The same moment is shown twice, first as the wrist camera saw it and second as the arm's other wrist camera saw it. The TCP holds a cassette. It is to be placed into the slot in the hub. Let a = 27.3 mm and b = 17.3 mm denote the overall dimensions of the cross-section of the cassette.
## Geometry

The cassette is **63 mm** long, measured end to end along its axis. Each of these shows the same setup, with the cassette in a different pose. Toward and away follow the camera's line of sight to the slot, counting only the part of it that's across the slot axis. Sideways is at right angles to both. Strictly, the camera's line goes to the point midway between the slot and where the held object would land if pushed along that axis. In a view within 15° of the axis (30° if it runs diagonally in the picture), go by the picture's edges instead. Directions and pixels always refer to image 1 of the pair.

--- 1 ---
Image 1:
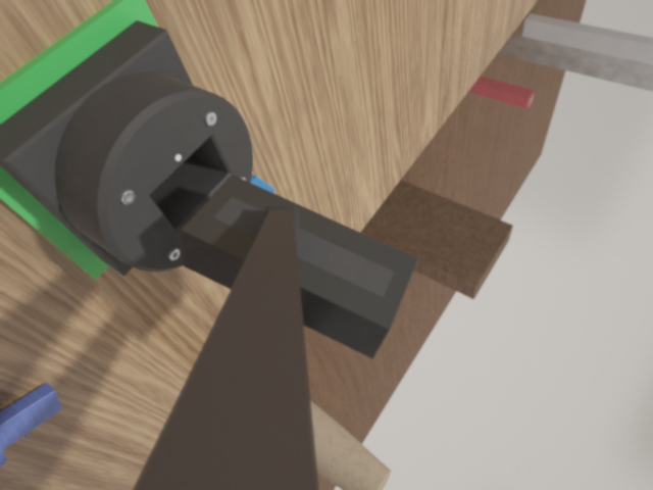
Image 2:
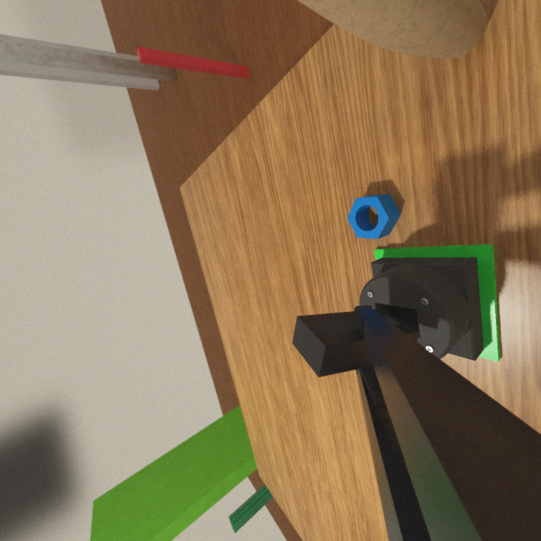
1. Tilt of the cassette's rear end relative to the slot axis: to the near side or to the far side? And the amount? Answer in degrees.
Far side, 18.5°
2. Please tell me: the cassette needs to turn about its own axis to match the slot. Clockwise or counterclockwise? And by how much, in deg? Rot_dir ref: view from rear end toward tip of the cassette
Counterclockwise, 15.3°
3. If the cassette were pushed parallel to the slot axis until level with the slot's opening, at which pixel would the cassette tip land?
(175, 201)
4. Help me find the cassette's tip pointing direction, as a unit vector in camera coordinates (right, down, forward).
[-0.90, -0.42, 0.13]
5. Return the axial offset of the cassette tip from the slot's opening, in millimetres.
15.3 mm

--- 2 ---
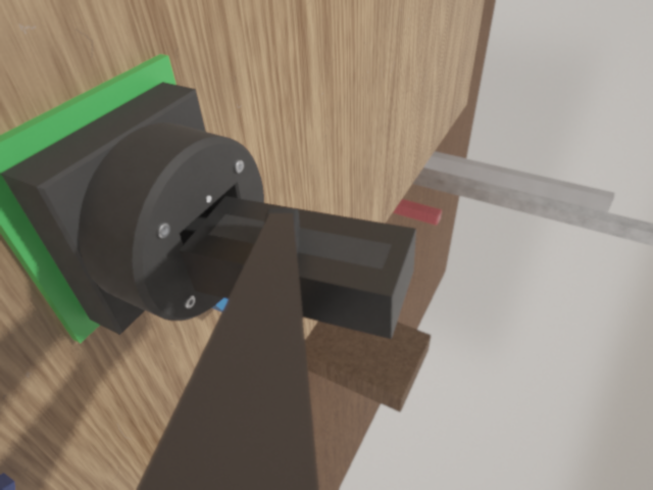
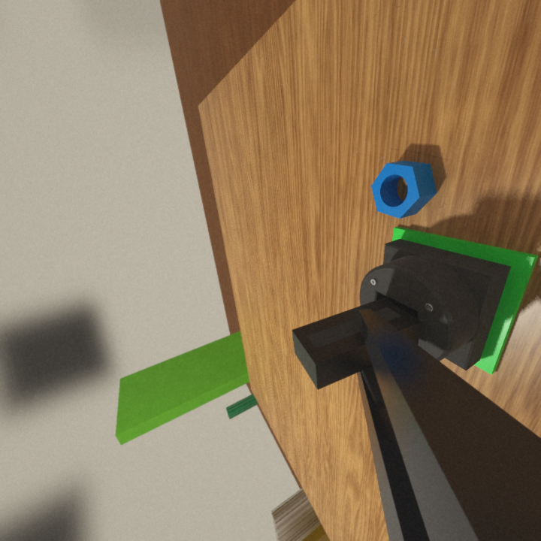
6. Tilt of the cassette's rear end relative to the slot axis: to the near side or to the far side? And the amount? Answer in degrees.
Far side, 3.4°
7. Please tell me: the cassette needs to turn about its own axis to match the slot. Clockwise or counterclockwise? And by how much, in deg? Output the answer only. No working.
0.0°
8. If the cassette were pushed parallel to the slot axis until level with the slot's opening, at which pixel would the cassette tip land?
(203, 240)
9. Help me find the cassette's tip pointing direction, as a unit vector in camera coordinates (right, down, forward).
[-0.93, -0.18, 0.31]
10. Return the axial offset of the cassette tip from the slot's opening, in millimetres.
2.6 mm

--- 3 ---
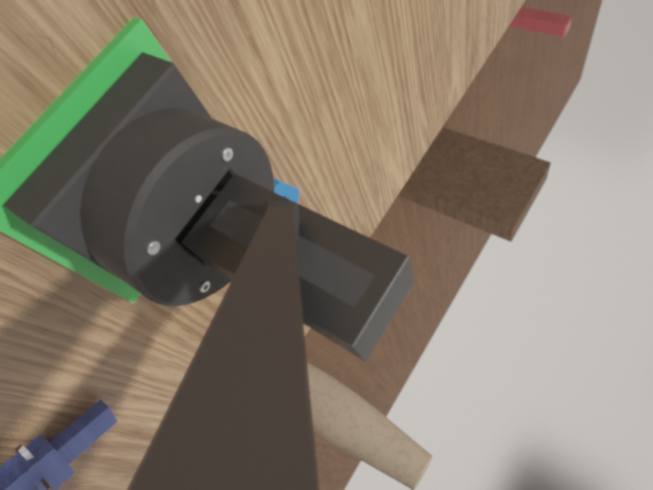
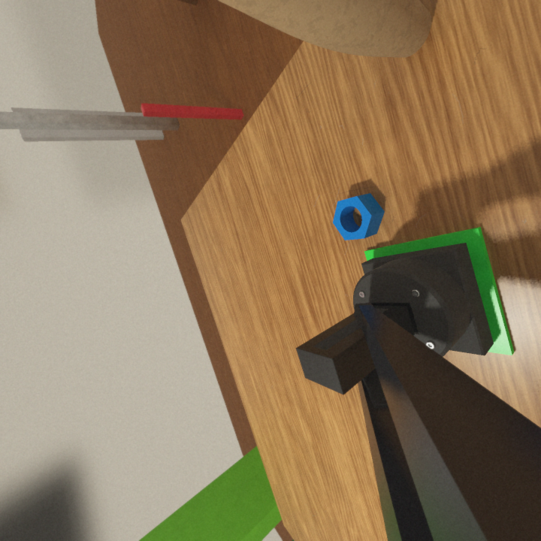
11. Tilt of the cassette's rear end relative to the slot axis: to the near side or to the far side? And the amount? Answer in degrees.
Far side, 0.4°
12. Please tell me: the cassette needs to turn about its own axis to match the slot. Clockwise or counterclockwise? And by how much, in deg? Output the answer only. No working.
0.0°
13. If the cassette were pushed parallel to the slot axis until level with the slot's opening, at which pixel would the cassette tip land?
(216, 218)
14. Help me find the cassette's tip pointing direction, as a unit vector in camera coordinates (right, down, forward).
[-0.80, -0.41, 0.44]
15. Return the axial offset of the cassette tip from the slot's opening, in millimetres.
2.0 mm

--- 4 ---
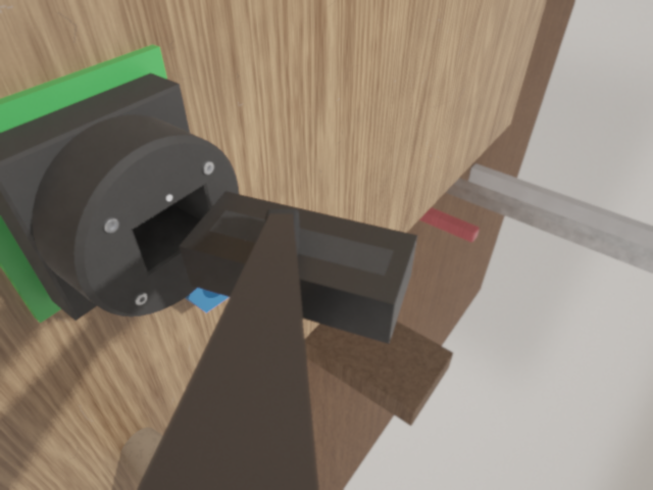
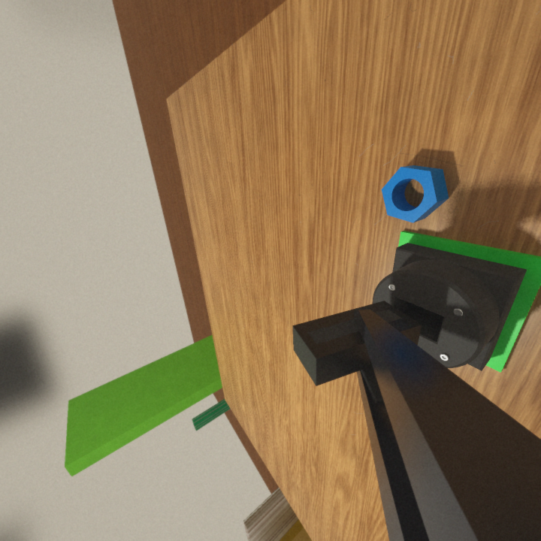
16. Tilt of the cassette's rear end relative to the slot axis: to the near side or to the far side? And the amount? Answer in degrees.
Far side, 9.5°
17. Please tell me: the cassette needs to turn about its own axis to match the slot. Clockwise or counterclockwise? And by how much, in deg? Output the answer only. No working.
Clockwise, 1.4°
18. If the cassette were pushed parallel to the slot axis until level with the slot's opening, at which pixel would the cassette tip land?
(185, 223)
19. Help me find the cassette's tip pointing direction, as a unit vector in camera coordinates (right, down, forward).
[-0.94, -0.23, 0.25]
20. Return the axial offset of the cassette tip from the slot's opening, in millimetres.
11.2 mm
